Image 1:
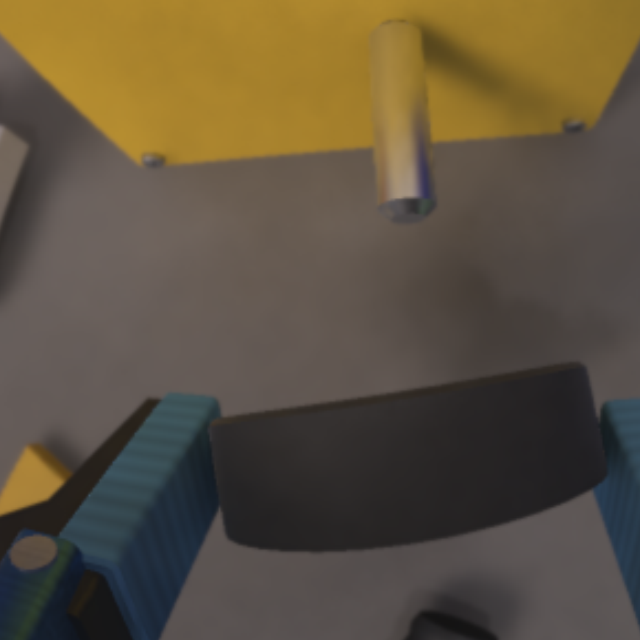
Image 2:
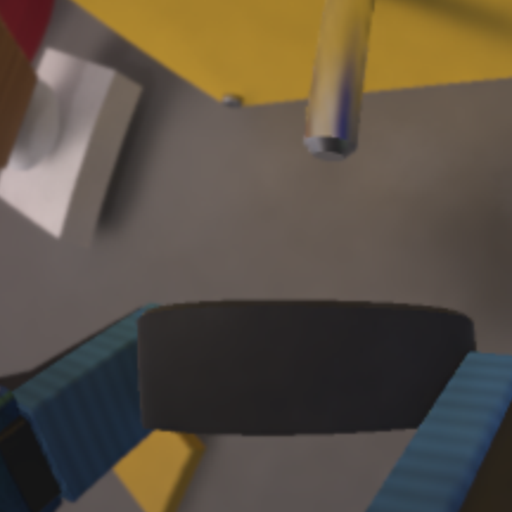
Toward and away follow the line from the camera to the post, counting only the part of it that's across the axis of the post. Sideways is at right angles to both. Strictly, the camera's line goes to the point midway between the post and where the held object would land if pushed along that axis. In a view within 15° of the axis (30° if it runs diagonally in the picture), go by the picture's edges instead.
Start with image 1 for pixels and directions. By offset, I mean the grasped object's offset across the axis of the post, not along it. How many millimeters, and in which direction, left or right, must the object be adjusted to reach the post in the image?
3.1 mm, right
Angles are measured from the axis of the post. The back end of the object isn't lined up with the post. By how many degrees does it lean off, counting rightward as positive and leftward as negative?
+5°
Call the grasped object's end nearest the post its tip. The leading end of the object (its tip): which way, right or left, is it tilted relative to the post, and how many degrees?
Left, 5°
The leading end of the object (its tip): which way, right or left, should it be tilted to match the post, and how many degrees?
Right, 5°
